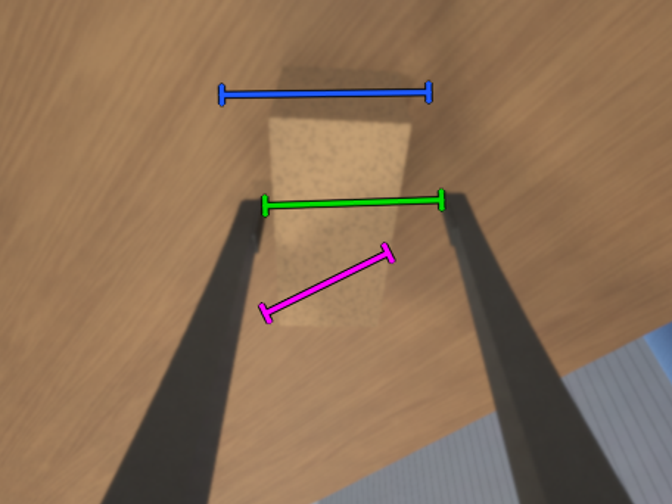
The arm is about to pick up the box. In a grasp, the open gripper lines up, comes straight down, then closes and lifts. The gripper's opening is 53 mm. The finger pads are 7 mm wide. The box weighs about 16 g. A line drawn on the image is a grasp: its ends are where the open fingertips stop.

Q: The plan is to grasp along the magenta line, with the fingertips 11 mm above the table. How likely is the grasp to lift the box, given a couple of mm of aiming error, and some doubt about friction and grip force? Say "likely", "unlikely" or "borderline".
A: unlikely
